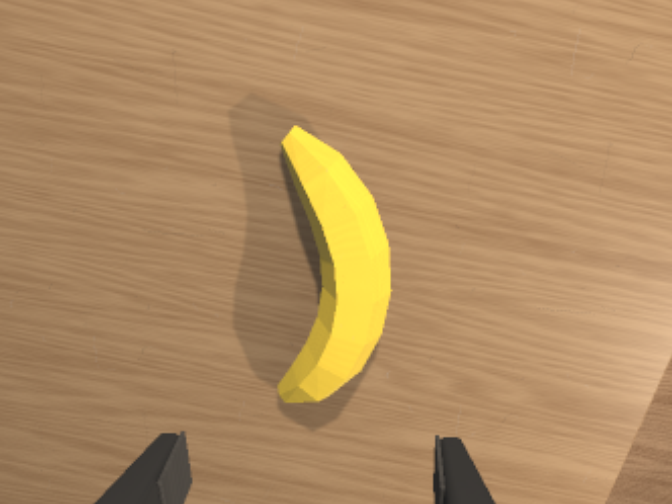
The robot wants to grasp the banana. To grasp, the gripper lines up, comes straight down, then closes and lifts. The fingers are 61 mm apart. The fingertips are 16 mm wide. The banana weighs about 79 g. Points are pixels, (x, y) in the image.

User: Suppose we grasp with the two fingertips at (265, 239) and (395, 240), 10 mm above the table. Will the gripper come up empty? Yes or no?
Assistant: No
